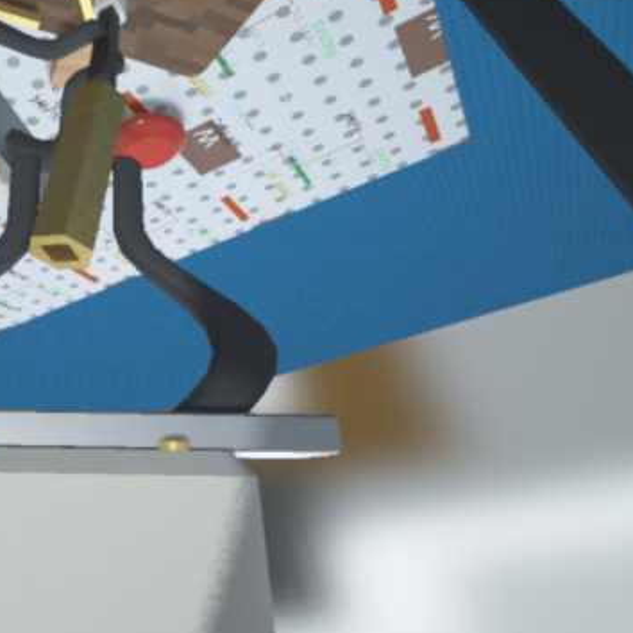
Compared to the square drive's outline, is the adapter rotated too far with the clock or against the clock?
with

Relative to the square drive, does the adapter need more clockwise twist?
No.

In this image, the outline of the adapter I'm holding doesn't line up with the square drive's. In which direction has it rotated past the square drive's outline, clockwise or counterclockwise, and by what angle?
Clockwise, 10°.

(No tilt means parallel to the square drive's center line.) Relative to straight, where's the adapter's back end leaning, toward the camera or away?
It's leaning away from the camera.

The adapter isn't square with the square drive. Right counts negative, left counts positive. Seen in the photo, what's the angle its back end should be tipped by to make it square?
-6°

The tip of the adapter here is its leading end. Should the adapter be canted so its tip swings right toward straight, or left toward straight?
Left
